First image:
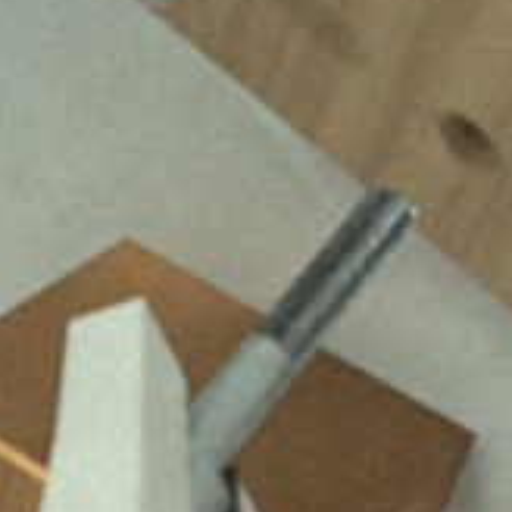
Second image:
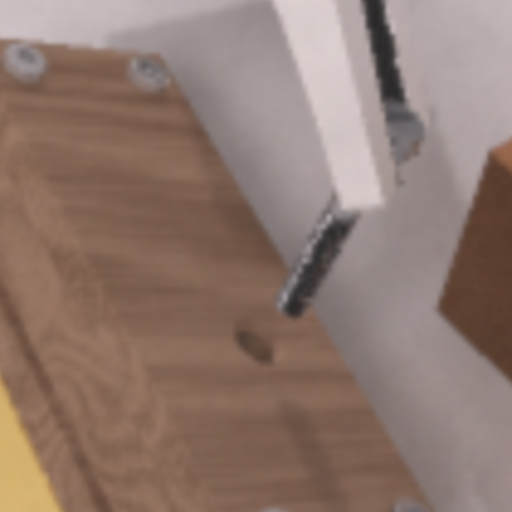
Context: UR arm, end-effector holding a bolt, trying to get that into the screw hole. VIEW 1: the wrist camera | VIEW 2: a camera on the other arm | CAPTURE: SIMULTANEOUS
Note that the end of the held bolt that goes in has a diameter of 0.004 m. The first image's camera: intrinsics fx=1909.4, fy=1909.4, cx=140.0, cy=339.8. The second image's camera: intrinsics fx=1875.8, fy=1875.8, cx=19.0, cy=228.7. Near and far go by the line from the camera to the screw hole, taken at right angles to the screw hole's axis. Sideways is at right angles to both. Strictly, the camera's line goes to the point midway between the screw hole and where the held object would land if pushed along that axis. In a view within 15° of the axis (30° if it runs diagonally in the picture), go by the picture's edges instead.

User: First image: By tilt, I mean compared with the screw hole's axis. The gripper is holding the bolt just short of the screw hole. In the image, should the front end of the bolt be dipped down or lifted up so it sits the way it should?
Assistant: down

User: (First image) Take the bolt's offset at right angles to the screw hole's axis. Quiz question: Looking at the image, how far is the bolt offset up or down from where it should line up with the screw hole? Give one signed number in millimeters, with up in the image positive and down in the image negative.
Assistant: +1 mm

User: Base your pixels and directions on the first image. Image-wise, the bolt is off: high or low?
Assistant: High

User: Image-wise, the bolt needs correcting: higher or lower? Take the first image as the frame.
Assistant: Lower

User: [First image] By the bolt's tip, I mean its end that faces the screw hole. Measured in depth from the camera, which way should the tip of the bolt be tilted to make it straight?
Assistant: Toward the camera

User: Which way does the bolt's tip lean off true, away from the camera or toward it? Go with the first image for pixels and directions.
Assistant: Away

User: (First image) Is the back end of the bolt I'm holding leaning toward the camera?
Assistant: Yes.
